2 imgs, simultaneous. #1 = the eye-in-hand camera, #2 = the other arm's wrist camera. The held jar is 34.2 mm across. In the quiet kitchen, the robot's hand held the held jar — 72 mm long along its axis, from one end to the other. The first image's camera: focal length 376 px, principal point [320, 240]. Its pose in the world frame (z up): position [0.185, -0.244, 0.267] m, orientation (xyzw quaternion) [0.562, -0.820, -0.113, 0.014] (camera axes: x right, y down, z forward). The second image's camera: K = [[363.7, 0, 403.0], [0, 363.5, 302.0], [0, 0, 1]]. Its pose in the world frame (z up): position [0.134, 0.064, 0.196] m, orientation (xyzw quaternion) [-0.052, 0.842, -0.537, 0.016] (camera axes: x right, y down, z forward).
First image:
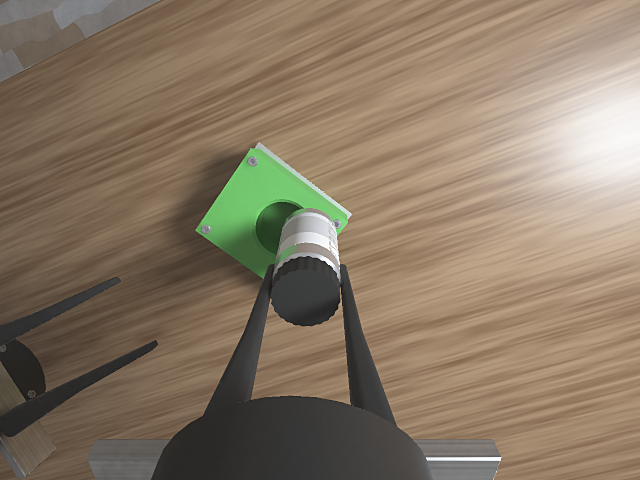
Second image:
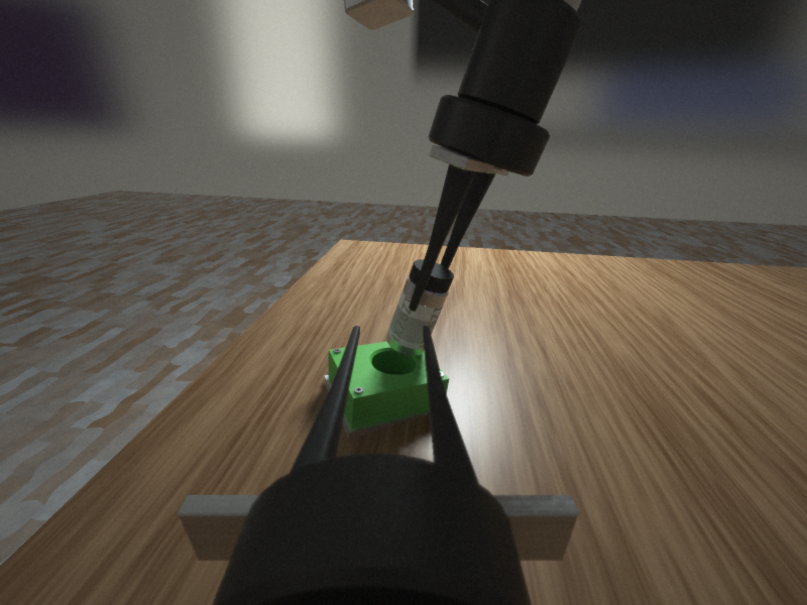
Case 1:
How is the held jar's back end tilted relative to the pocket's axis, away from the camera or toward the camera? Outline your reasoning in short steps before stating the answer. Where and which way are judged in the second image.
Leading end at [404, 344]
50 mm back along its center line: [424, 294]
If it were straight, that would be at [411, 289]
The difference has a component of 1.3 px toward the camera
At about 0.46 px/mm, that's 1.3 / 0.46 = 2.8 mm
Its back end leans asin(2.8 / 50) = 3° that way, so its leading end points away from the camera
Answer: Toward
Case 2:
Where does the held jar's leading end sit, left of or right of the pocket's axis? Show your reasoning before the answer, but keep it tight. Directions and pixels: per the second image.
Leading end at [404, 344], pocket at [394, 360]
Gap along the axis ≈ 6.0 mm
Pushed straight in, it lands at [404, 350]
Its miss has a component of 9.0 px right
Scale that way ≈ 1.2 px/mm
Offset = 9.0 / 1.2 = 7.5 mm
Answer: Right
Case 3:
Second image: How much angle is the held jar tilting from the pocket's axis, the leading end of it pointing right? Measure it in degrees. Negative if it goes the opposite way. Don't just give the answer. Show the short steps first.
Leading end at [404, 344]
50 mm back along its center line: [424, 294]
If it were straight, that would be at [411, 289]
The difference has a component of 13.6 px right
At about 1.27 px/mm, that's 13.6 / 1.27 = 10.7 mm
Its back end leans asin(10.7 / 50) = 12° that way, so its leading end points left
Answer: -12
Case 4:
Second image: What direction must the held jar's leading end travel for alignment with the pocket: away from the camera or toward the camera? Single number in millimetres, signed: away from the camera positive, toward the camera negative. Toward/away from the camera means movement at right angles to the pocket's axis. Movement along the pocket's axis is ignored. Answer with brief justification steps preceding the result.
The second image: leading end at [404, 344], pocket at [394, 360]
The first image: leading end at [309, 231], pocket at [282, 229]
Let g be the gap along the axis, d the offset away from the second image's camera, and s the offset to the right in the second image
s ≈ 7.5 mm
In the second image it looks 13.8 mm out along the axis: 0.85 g + 0.53 d - 0.01 s = 13.8
In the first image it looks -7.9 mm out along the axis: 0.26 g - 0.82 d + 0.52 s = -7.9
Solving: g = 6.1 mm, d = 16.3 mm
Answer: -16.3
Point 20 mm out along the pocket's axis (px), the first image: [277, 237]
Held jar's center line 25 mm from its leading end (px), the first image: [308, 250]
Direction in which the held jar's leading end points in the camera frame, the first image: [0.00, -0.45, 0.89]
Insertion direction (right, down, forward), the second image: [-0.10, 0.91, 0.39]
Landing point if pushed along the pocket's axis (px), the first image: [310, 229]
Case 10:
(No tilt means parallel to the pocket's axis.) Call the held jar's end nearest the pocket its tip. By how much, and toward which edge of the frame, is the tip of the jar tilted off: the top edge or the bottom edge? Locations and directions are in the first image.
13° toward the top edge
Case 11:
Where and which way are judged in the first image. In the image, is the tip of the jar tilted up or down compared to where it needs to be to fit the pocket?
up
